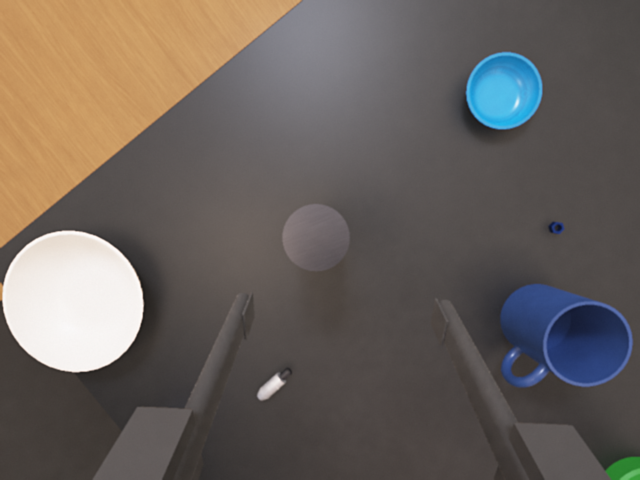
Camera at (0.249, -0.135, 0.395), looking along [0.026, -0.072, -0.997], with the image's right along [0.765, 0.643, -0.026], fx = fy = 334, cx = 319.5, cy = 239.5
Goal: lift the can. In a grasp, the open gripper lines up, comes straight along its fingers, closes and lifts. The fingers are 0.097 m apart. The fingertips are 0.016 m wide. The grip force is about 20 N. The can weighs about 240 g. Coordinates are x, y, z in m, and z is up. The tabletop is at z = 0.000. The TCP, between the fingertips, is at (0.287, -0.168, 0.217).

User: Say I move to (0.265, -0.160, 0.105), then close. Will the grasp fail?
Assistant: No.
